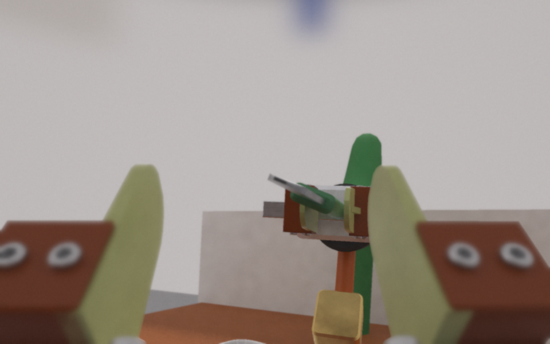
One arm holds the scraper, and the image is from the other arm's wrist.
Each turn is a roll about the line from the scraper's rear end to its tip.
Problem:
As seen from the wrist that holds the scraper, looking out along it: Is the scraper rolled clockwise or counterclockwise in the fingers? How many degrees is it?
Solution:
counterclockwise, 20°
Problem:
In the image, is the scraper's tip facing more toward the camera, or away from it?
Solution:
toward
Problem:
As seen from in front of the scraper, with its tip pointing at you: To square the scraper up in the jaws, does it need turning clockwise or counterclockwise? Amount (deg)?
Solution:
counterclockwise, 20°
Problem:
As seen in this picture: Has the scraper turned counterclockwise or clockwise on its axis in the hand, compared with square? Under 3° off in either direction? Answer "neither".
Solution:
clockwise
